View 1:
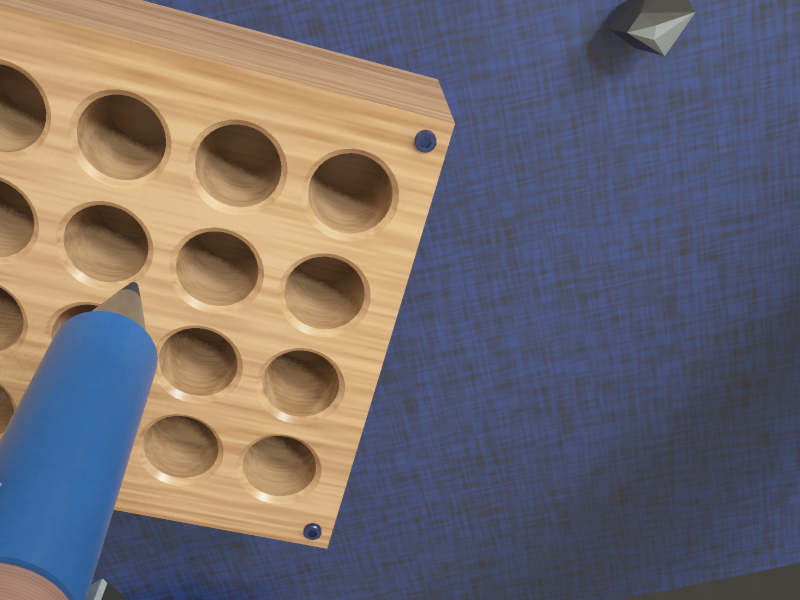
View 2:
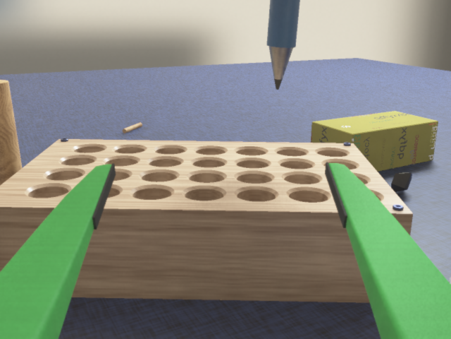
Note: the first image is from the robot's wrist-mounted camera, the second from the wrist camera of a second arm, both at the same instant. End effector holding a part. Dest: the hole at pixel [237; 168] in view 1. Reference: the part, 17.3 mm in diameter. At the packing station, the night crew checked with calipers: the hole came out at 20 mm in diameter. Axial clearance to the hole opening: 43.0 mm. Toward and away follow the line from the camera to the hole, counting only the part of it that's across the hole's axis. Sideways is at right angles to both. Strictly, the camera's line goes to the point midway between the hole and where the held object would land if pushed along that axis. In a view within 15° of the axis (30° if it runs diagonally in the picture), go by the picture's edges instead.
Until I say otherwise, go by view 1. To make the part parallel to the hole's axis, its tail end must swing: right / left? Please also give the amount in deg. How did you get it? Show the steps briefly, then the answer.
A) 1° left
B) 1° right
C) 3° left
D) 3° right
Leading end at (133, 285)
50 mm back along its center line: (69, 443)
If it were straight, that would be at (55, 431)
The difference has a component of 17.2 px right
At about 7.27 px/mm, that's 17.2 / 7.27 = 2.4 mm
Its tail end leans asin(2.4 / 50) = 3° that way, so its leading end points left
Answer: C
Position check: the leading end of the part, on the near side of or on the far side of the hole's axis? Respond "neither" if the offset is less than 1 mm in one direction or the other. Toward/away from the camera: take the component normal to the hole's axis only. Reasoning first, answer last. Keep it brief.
View 1: leading end at (133, 285), hole at (237, 168)
View 2: leading end at (277, 89), hole at (291, 151)
Let g be the gap along the axis, d the offset away from view 1's camera, and s the offset to the right in view 1
s ≈ -9.0 mm
In view 1 it looks 28.4 mm out along the axis: 0.32 g + 0.95 d + 0.06 s = 28.4
In view 2 it looks 37.4 mm out along the axis: 0.96 g - 0.27 d - 0.03 s = 37.4
Solving: g = 43.2 mm, d = 15.9 mm
Answer: Far side
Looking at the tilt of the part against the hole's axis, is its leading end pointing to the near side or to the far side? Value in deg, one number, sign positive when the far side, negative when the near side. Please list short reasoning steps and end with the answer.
If it were straight, the part would be seen about 28° from end-on
It's seen about 29° from end-on
Its tail end leans 29 - 28 = 1° to the far side, so its leading end points to the near side
Answer: -1
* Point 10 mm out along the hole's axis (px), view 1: (232, 182)
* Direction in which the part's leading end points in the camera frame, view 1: [-0.07, -0.47, 0.88]
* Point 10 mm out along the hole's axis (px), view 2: (292, 136)
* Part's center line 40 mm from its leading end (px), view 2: (283, 21)
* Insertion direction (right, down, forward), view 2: [-0.01, 0.95, 0.30]
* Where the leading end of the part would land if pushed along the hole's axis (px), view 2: (274, 156)
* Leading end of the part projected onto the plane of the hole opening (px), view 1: (174, 209)
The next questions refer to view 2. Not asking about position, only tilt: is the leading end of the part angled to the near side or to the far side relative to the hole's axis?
Far side
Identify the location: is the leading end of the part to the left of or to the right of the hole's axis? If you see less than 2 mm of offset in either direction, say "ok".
Left
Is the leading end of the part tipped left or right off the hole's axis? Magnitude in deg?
Left, 3°
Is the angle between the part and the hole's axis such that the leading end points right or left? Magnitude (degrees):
Left, 3°
